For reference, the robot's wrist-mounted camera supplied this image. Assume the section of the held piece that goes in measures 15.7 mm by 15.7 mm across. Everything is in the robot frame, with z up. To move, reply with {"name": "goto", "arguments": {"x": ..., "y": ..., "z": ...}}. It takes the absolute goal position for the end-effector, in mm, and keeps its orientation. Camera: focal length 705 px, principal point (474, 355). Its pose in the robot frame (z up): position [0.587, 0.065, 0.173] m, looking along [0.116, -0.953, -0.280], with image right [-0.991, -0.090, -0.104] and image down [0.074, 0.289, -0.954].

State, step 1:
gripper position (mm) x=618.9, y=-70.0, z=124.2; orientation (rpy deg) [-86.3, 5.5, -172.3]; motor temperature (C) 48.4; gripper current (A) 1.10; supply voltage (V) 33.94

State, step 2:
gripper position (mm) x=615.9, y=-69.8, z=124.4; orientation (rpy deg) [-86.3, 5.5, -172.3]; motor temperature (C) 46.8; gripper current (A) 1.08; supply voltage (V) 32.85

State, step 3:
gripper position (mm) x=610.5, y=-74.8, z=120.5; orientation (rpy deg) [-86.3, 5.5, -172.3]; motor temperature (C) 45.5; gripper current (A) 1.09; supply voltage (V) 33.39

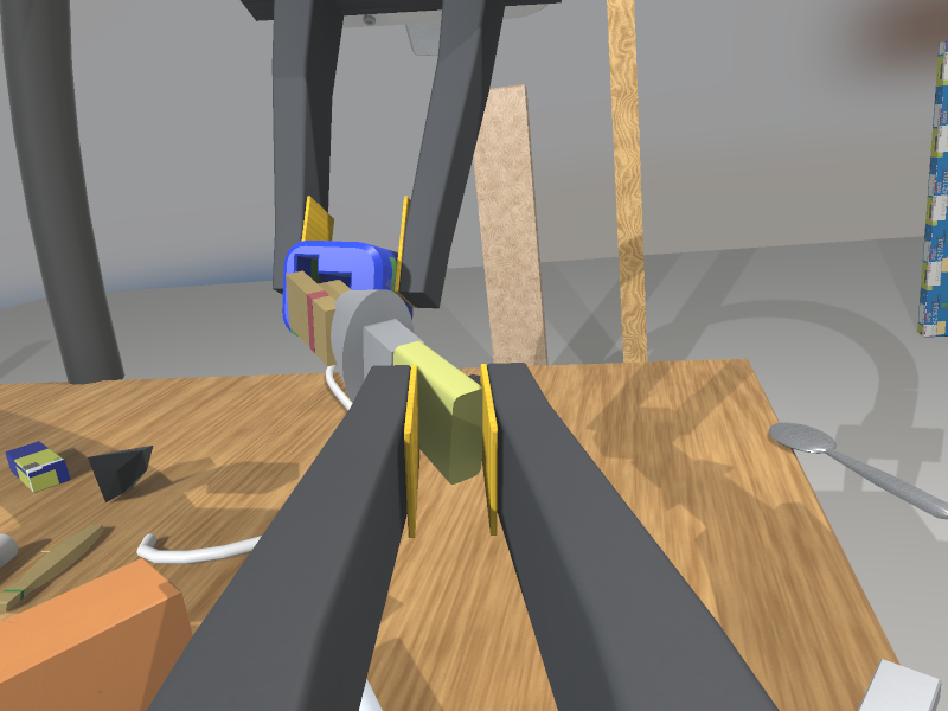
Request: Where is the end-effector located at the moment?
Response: x=610.5, y=-74.8, z=120.5

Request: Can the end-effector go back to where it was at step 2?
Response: {"name": "goto", "arguments": {"x": 615.9, "y": -69.8, "z": 124.4}}

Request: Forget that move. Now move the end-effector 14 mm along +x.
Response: {"name": "goto", "arguments": {"x": 624.5, "y": -74.8, "z": 120.5}}
